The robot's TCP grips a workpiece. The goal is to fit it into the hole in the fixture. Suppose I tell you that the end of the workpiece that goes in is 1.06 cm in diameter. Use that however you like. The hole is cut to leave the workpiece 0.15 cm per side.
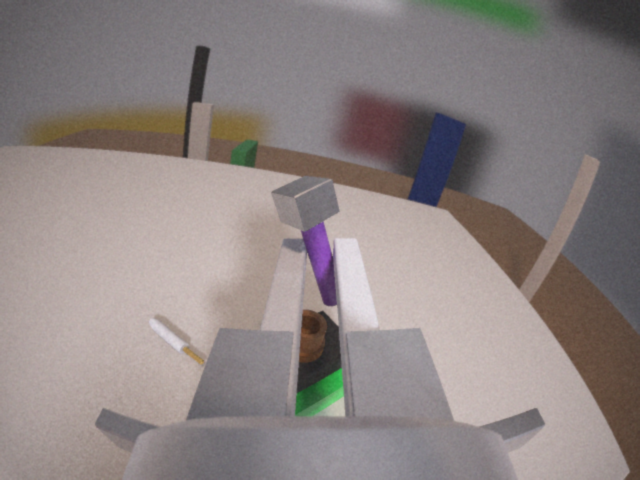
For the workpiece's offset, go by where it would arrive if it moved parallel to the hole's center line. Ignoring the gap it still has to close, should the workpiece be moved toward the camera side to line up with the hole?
Yes
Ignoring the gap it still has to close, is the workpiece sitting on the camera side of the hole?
No
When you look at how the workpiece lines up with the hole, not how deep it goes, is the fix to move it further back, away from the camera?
No
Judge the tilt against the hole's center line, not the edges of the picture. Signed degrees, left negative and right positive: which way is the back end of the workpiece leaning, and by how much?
-25°
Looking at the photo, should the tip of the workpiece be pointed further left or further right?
It should be pointed further left.
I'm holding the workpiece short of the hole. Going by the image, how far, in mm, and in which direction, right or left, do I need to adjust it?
8.5 mm, left
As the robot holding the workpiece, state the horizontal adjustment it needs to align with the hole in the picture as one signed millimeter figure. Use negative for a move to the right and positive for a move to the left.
+8.5 mm
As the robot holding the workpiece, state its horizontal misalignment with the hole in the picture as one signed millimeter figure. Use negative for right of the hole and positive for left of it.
-8.5 mm
